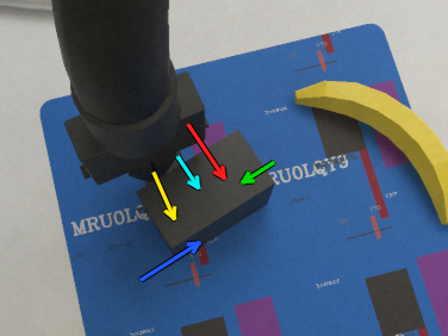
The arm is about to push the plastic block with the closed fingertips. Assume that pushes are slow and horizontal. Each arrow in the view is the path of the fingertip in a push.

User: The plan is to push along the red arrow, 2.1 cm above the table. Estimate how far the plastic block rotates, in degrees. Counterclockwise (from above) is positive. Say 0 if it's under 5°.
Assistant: -23
